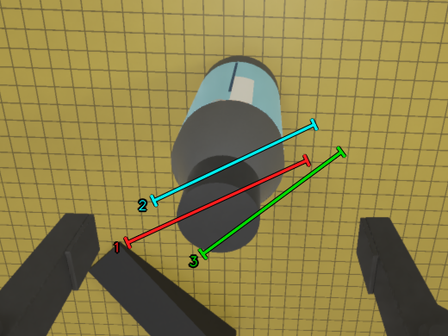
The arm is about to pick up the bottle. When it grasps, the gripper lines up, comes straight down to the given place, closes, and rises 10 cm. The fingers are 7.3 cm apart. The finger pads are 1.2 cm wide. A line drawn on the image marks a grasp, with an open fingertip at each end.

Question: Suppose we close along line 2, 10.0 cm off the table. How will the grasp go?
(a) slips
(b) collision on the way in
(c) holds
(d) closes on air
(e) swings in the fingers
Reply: c
